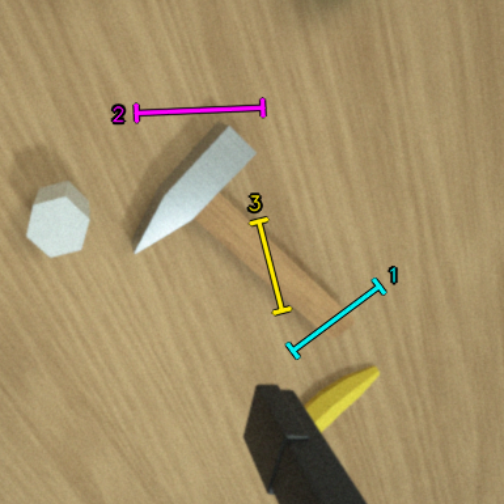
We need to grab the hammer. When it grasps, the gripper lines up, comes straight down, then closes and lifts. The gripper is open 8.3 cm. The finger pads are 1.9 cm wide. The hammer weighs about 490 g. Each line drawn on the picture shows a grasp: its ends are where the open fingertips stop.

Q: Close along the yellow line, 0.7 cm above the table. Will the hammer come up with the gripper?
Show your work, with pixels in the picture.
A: Open fingertips: (258, 221) and (282, 310)
Way in: a finger hits the hammer at (256, 227).
Answer: No.
